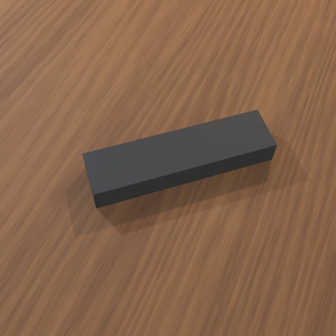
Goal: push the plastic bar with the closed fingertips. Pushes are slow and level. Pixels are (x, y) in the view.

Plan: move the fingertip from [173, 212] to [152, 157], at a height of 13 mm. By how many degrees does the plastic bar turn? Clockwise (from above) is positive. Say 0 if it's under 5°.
24
